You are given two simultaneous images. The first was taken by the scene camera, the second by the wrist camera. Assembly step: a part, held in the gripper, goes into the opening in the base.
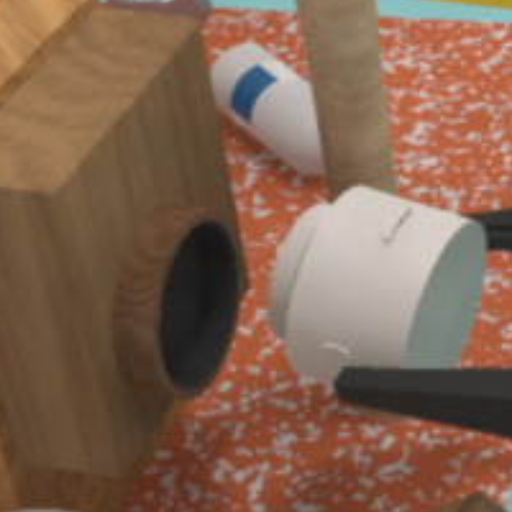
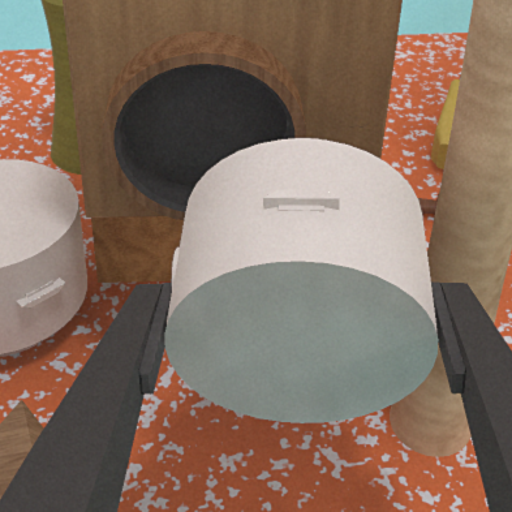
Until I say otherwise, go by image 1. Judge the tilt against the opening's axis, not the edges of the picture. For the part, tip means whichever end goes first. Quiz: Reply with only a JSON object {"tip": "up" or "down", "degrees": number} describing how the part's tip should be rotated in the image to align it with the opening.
{"tip": "down", "degrees": 9.8}
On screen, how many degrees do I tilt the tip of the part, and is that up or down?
9.8°, down
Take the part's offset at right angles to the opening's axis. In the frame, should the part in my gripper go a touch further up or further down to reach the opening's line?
down
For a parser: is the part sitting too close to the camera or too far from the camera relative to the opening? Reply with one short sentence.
It is too far from the camera.
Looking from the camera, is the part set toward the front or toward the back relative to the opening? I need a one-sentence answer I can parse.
It is set toward the back.
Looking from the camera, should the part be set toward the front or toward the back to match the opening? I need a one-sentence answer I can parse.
It should be set toward the front.
